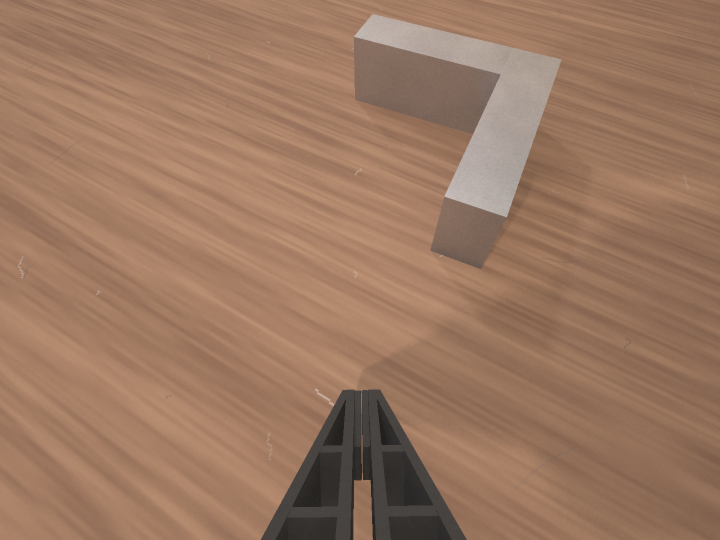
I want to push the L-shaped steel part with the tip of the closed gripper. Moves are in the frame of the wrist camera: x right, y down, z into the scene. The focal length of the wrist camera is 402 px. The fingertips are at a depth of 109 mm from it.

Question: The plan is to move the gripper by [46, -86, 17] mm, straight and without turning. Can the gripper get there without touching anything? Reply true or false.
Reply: false

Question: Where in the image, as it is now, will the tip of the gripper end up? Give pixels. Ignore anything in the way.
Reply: [507, 111]
